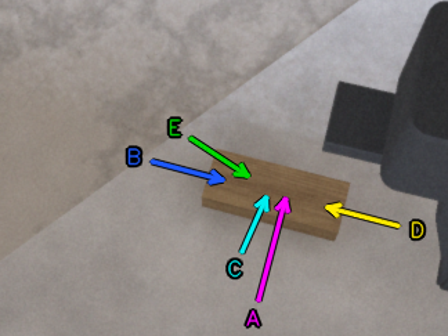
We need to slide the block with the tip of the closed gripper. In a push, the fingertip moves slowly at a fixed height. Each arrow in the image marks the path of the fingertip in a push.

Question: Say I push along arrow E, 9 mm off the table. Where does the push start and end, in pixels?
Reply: From (190, 138) to (247, 175)

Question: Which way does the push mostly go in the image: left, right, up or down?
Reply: right

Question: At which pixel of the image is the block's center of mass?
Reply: (274, 194)

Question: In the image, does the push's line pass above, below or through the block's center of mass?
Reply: Through it

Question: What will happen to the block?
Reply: It slides along with almost no turn.
